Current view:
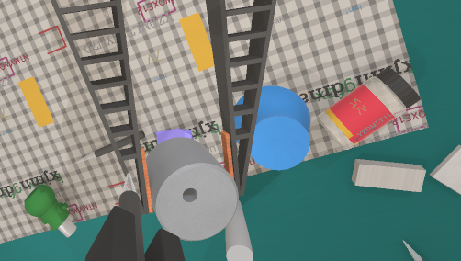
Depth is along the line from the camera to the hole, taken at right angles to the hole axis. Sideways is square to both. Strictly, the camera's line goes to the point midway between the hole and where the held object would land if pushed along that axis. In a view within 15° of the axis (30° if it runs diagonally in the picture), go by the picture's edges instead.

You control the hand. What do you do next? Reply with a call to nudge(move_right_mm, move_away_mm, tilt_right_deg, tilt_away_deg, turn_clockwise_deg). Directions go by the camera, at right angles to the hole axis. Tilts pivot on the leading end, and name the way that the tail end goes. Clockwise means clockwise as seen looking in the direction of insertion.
nudge(19.7, 25.9, 6, 8, 0)

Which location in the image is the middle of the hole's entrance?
[190, 195]

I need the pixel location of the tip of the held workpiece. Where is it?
[128, 174]

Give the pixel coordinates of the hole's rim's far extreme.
[193, 201]

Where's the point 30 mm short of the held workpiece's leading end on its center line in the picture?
[129, 204]

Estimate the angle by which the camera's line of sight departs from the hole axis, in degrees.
33°

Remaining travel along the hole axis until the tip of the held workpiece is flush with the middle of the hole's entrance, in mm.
5 mm

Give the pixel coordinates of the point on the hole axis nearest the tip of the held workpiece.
[193, 200]

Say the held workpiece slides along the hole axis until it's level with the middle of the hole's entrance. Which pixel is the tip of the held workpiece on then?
[126, 168]

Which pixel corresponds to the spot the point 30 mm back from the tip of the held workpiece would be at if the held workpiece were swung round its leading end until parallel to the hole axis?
[142, 210]

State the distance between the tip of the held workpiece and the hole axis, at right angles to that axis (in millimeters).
33 mm

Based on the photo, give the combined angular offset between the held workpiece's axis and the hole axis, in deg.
10°
